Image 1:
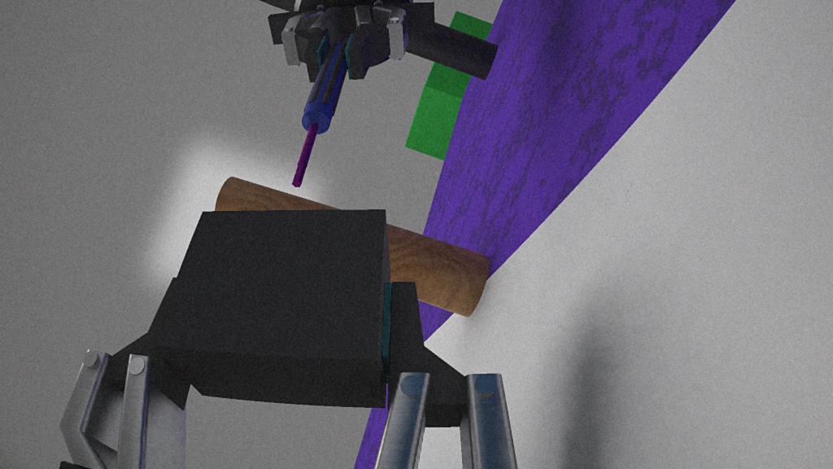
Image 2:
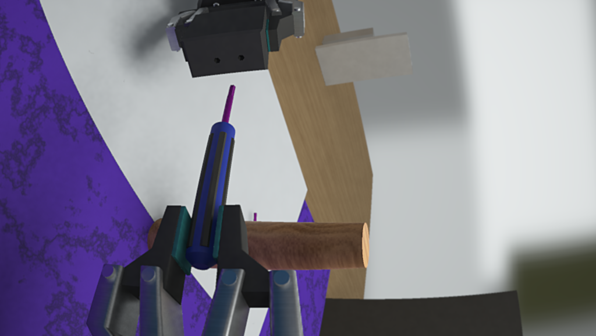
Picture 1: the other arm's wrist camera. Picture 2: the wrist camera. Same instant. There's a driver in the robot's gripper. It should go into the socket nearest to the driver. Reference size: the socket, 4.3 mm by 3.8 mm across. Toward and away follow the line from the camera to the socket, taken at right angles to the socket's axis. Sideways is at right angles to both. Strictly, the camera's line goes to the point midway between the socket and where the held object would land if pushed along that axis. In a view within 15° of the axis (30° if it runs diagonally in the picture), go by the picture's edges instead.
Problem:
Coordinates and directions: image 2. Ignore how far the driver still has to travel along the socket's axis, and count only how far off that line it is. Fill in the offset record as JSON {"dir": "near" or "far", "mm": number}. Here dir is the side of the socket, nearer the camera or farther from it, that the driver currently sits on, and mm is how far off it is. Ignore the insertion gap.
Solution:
{"dir": "far", "mm": 2}
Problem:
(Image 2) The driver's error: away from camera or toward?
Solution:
Away from the camera.
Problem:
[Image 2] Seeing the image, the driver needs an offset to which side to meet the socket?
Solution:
The right
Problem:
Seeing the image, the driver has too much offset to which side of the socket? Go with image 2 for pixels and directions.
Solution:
The left
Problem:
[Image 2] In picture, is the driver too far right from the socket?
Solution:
No
